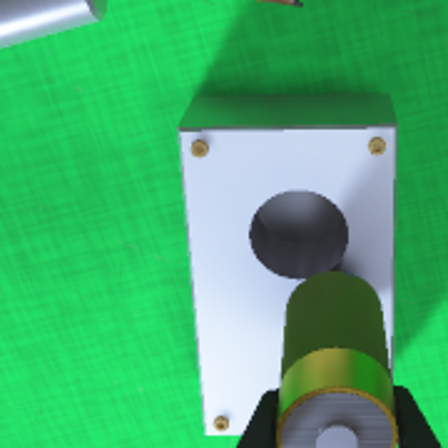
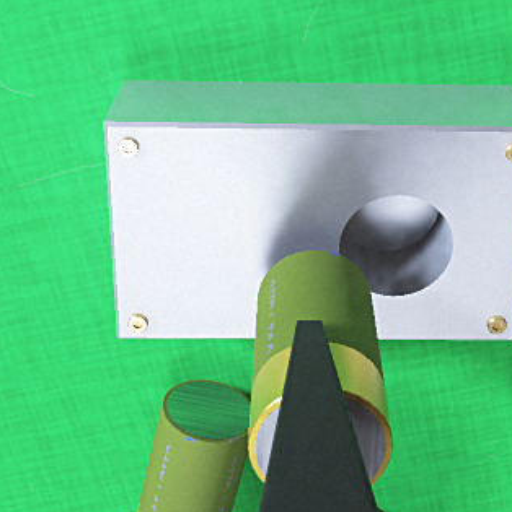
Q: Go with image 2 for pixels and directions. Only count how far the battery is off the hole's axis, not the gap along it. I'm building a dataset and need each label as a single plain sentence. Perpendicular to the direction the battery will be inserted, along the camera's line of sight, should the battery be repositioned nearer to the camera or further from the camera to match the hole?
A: It should be repositioned nearer to the camera.

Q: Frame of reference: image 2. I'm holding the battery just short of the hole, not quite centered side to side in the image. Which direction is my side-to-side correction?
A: Rightward.
